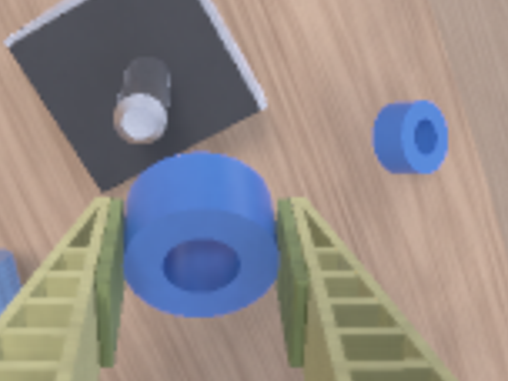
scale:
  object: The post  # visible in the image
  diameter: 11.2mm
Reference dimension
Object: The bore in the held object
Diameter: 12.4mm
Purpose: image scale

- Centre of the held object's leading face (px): (198, 208)
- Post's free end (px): (139, 122)
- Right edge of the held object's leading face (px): (271, 211)
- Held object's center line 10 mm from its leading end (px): (200, 250)
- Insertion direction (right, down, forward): [0.00, -0.43, 0.90]
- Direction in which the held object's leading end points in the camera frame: [-0.03, -0.68, 0.73]
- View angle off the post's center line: 19.4°
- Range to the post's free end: 18.1 cm
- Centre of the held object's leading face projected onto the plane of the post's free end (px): (197, 134)
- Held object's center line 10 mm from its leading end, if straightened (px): (199, 235)
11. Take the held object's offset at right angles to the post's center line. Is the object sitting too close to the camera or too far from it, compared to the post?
Too far
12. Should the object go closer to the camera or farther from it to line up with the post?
Closer
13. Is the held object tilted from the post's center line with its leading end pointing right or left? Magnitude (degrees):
Left, 3.0°
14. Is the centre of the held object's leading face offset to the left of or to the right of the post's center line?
Right
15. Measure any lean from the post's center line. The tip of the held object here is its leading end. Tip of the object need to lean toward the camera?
No
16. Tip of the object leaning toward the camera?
Yes
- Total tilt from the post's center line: 17.5°
